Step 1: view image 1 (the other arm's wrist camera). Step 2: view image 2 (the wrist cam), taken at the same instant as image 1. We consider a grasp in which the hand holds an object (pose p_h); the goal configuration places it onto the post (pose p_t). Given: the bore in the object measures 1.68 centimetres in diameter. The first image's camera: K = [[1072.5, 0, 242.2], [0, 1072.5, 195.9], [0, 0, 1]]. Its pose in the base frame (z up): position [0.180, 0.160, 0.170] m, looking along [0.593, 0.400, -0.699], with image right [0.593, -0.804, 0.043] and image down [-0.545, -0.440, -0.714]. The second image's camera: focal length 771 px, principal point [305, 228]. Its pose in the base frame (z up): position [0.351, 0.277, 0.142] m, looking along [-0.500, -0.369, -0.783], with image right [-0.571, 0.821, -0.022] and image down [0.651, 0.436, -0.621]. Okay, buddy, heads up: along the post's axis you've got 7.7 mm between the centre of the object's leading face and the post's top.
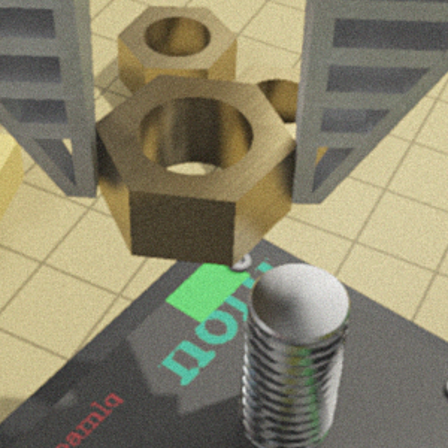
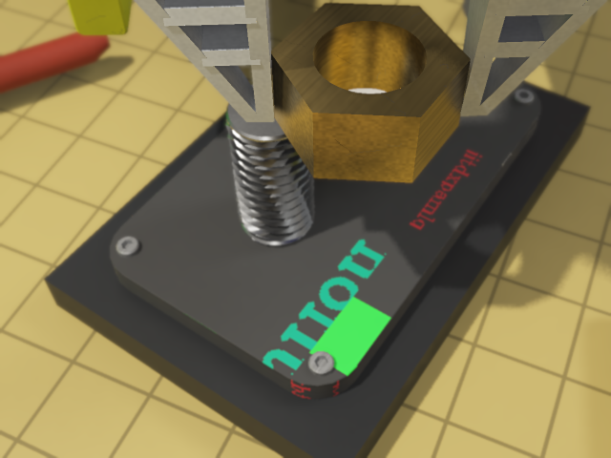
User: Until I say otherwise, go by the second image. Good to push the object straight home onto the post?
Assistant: No. Shift the object 16.5 mm left and 12.3 mm to the far side. Then slide it straight on.
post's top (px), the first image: [299, 300]
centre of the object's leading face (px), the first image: [194, 200]
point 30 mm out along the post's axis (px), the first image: [318, 151]
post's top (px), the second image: [268, 108]
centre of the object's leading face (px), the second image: [365, 123]
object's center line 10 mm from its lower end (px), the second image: [368, 74]
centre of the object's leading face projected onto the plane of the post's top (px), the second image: [363, 156]
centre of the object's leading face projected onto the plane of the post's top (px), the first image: [194, 235]

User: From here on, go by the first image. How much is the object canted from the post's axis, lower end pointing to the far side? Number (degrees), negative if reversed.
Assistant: 0
